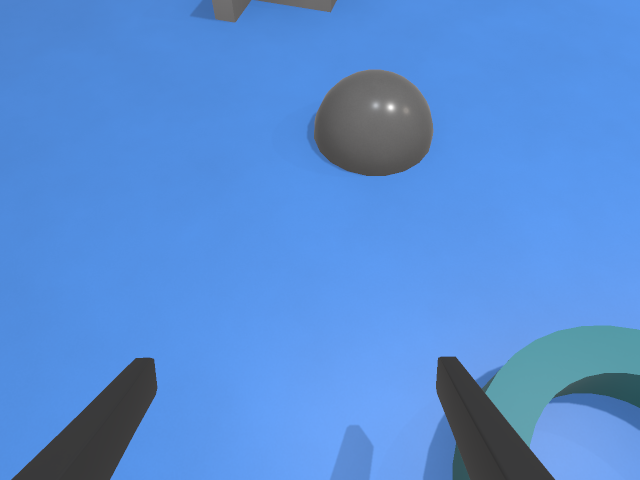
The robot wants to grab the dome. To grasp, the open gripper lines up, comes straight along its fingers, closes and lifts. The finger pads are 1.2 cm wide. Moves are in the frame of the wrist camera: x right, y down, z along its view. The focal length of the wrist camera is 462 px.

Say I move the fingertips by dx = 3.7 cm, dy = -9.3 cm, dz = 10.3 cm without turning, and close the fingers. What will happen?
It slips out of the fingers as they lift.
